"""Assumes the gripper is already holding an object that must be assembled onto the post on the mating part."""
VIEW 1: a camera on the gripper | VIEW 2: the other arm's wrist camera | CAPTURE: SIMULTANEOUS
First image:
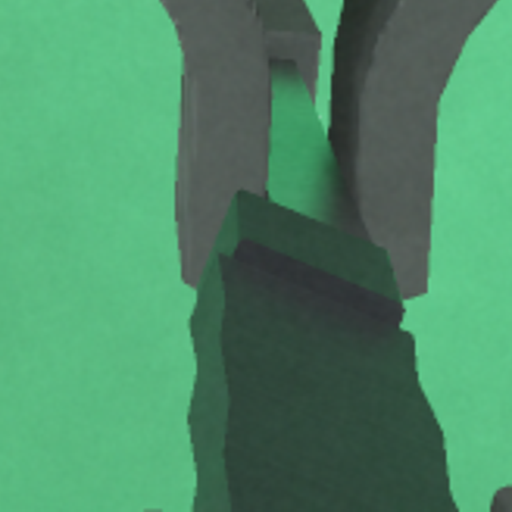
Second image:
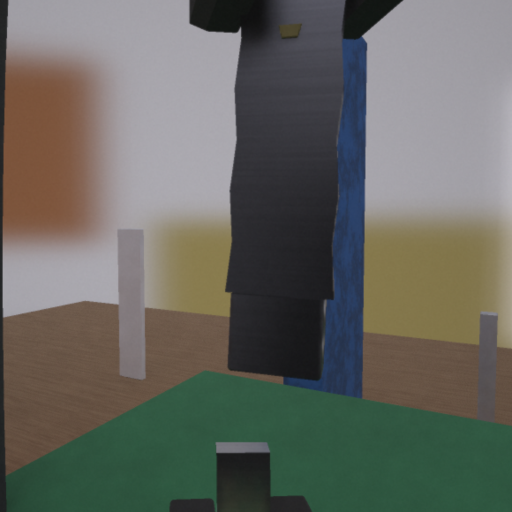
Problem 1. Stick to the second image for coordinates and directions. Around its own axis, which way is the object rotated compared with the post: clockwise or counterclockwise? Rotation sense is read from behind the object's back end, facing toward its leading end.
clockwise

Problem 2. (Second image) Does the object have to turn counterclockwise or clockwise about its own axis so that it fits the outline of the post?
counterclockwise

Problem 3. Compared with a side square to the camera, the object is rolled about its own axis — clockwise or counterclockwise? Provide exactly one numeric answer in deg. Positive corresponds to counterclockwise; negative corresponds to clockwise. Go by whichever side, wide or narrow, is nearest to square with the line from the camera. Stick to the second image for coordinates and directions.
-7

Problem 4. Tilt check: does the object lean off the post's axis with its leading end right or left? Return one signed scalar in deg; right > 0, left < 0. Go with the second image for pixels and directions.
-3

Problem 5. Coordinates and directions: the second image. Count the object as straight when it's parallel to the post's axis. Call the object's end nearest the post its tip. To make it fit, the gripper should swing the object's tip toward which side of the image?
Right

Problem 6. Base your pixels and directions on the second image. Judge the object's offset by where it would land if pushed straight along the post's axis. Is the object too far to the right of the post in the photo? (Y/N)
Y

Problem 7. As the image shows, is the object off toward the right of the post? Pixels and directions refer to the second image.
Yes

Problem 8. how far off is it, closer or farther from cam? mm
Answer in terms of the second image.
closer, 3.4 mm

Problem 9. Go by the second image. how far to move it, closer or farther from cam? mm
farther, 3.4 mm
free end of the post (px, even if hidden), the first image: (325,265)
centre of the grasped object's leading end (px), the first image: (292,269)
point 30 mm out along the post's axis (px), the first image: (390,456)
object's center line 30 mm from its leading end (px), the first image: (323,485)
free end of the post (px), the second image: (242,447)
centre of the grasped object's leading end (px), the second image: (276,368)
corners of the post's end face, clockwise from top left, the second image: (215,442), (266,442), (270,452), (216,452)
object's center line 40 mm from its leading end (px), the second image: (290,67)
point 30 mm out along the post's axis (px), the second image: (240,233)
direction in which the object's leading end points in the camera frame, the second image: [-0.05, 1.00, 0.00]
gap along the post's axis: 11.9 mm
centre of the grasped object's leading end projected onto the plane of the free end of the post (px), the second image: (277,459)
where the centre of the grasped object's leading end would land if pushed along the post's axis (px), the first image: (275,210)
